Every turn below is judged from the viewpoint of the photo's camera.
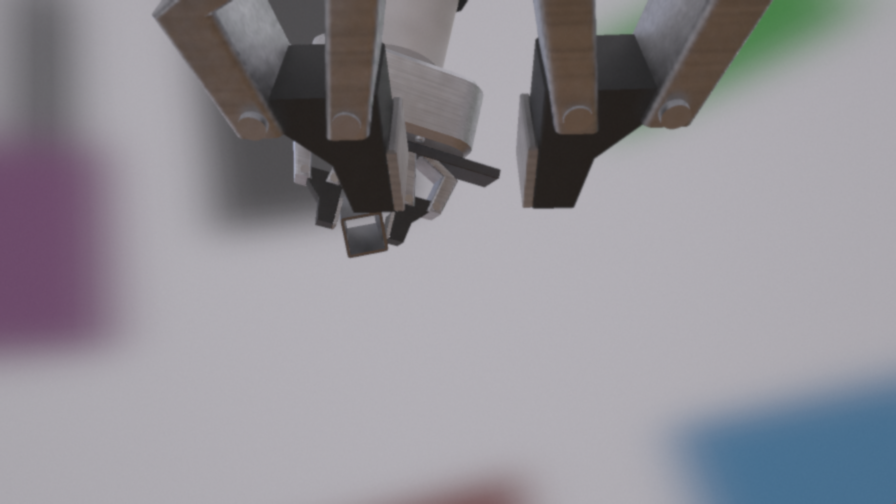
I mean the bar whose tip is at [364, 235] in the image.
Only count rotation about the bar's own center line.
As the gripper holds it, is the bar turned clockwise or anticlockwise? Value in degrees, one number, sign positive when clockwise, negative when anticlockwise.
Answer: -26
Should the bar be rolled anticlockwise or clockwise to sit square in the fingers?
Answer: Clockwise
